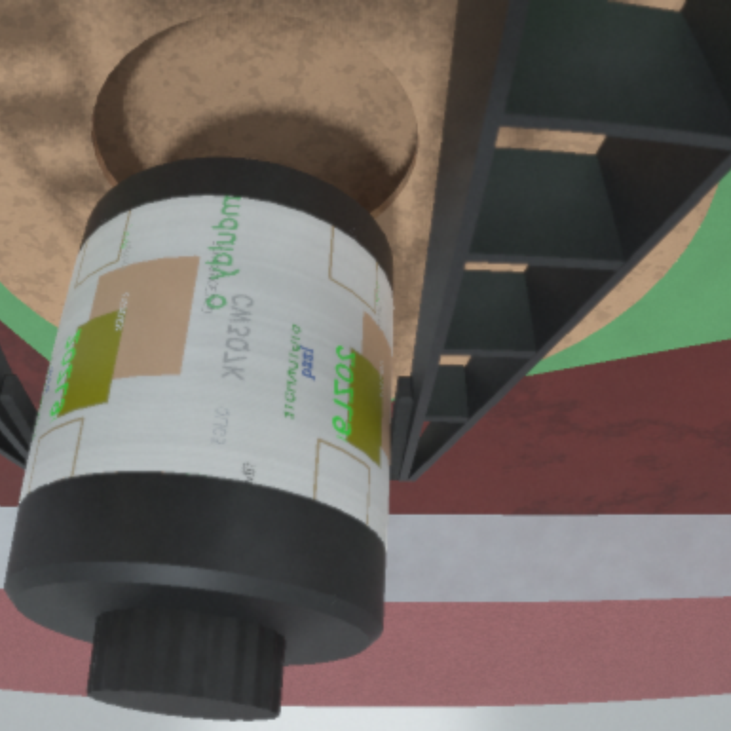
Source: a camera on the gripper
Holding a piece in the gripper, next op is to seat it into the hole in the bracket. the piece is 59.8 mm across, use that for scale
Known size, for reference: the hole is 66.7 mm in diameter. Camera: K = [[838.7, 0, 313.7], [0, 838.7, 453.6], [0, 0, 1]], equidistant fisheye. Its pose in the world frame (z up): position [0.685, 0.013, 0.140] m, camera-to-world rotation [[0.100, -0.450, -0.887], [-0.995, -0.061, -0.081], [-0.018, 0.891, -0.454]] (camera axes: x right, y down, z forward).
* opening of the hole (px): [253, 147]
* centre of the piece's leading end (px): [238, 257]
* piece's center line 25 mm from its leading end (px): [222, 369]
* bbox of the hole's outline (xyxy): [91, 11, 417, 252]
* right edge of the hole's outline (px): [414, 165]
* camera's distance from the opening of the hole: 17.4 cm
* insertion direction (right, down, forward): [0.02, -0.89, 0.45]
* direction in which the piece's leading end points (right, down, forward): [0.06, -0.91, 0.41]
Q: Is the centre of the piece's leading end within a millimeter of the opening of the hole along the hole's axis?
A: no
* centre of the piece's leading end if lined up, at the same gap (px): [245, 231]
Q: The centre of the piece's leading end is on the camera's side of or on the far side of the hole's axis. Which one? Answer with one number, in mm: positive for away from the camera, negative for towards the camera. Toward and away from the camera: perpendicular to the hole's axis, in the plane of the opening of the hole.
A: 8
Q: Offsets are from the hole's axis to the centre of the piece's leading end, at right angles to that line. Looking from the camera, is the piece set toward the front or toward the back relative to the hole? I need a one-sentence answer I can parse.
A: It is set toward the back.
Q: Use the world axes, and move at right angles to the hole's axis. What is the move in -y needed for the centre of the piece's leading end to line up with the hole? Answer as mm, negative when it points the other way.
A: 1
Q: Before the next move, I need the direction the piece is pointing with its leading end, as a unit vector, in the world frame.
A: [0.05, -0.04, -1.00]
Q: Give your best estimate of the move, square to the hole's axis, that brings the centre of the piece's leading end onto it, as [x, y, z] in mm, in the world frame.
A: [7.8, -1.2, 0.0]
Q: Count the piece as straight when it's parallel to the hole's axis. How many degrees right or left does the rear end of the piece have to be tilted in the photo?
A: 2° right.
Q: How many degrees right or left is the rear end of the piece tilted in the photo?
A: 2° left.
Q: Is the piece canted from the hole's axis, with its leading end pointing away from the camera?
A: no
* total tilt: 4°
